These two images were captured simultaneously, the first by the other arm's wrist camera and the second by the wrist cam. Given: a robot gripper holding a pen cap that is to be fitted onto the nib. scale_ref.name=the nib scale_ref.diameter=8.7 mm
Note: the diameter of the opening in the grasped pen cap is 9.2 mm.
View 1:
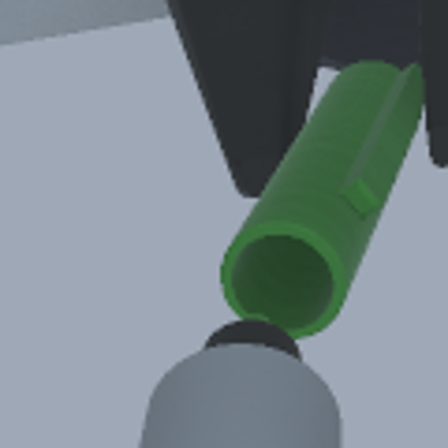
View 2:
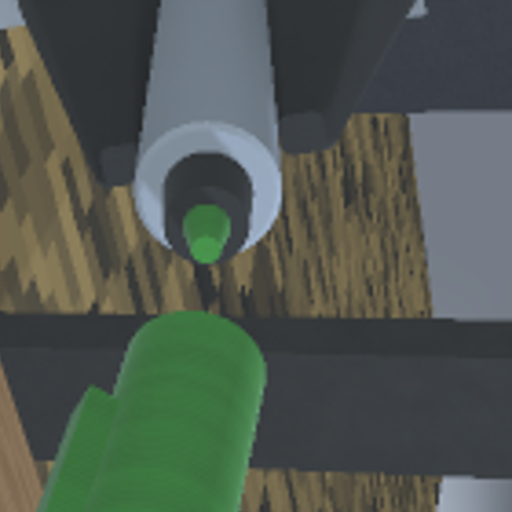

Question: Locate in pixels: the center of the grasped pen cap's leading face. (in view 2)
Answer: (196, 366)
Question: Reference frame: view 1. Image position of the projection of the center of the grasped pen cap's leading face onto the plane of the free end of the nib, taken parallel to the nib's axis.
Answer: (274, 369)
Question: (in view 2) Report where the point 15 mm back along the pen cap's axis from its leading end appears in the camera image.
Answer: (163, 487)
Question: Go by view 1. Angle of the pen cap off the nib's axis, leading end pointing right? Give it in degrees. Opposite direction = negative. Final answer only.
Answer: -10
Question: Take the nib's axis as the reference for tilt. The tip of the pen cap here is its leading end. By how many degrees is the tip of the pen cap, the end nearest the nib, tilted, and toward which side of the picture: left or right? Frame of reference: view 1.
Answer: 10° to the left
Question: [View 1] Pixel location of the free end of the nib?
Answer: (255, 327)
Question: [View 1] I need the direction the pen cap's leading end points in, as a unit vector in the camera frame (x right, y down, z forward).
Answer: [-0.16, 0.33, -0.93]
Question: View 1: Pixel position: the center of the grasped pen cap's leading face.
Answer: (282, 282)
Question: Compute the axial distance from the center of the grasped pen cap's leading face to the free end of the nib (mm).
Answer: 13.7 mm
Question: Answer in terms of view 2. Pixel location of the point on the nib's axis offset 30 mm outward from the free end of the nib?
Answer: (199, 425)
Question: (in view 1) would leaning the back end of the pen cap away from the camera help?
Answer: no
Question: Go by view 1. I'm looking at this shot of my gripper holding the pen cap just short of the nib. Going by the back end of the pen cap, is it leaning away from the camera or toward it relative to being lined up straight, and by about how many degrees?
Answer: Away from the camera, 5°
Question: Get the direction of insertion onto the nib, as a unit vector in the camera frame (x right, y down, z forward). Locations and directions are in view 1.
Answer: [0.00, 0.43, -0.90]
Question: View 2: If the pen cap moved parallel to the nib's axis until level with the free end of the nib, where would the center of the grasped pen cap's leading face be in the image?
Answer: (199, 292)
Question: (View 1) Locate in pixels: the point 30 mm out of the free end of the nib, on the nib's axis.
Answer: (275, 161)
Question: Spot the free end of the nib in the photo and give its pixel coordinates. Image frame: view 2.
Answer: (205, 249)
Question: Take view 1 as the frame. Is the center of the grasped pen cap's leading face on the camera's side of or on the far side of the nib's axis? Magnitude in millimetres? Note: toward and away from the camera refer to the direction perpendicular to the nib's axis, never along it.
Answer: Far side, 3.7 mm
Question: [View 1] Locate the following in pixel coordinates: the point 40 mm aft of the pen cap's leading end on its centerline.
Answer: (359, 134)
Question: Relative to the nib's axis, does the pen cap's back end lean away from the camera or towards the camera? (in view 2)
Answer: Away
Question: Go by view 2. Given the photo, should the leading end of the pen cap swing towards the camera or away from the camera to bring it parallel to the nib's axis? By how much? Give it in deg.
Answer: Away, 8 degrees
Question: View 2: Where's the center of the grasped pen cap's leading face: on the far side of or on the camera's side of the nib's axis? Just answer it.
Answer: Far side
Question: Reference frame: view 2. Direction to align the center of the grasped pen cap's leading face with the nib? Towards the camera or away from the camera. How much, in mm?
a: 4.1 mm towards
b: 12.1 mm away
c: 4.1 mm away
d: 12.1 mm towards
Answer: a
